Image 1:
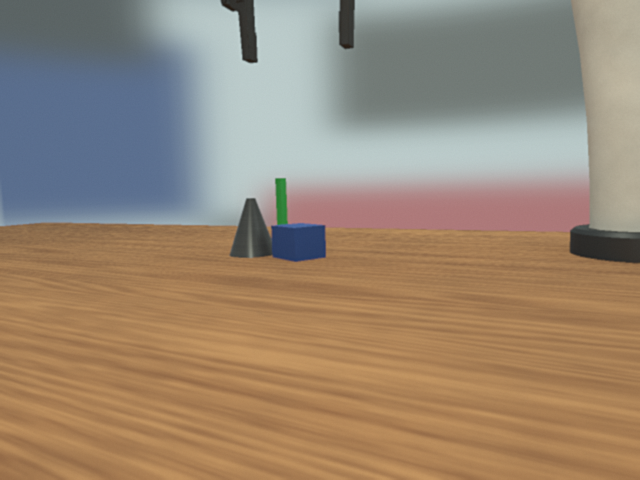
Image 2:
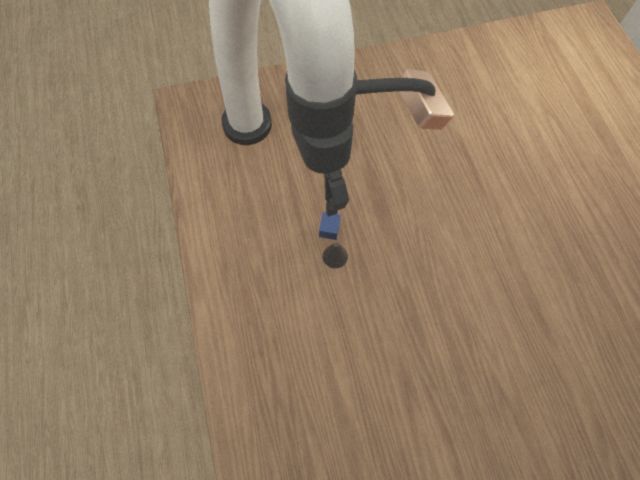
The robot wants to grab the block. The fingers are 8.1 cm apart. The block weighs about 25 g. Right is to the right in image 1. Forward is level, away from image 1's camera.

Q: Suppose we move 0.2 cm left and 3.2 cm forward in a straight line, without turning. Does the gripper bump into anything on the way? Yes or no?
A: No
